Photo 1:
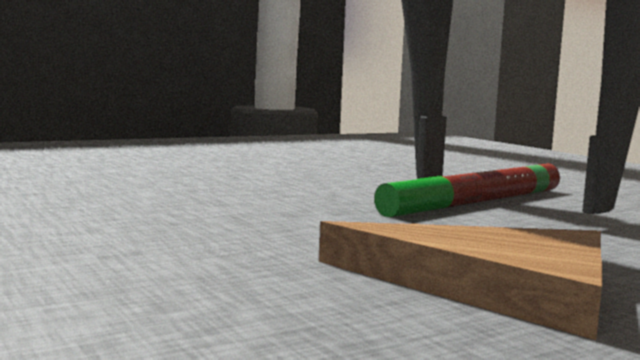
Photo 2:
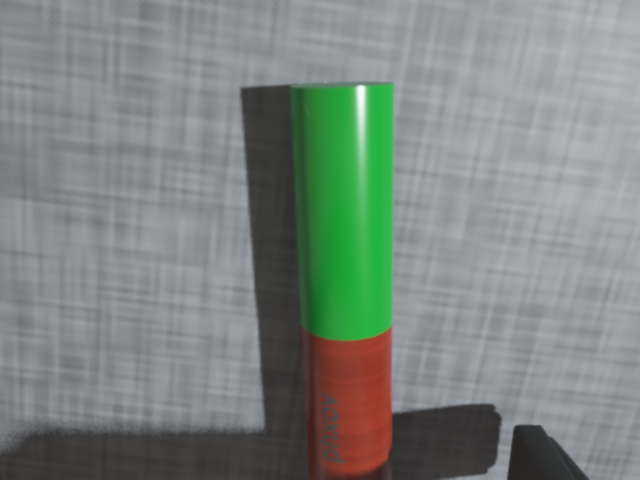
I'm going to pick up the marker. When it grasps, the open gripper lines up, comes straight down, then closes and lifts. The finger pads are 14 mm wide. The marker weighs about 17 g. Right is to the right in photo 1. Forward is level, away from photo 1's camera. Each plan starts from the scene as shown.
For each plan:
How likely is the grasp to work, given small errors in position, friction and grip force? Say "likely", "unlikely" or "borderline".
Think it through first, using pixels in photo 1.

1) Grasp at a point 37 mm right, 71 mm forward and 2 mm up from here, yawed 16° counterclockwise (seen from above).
Open fingertips: (462, 162) and (621, 181)
Their height above the table: 10 mm
Way in: clear.
The fingers overlap it by 6 mm from their tips.
They meet a corner or a slope.
That's too steep for friction to hold.
Answer: unlikely

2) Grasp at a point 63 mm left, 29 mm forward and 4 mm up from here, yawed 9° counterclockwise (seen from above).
Open fingertips: (311, 162) and (452, 185)
Their height above the table: 12 mm
Way in: a finger hits the marker at (462, 177).
Answer: unlikely
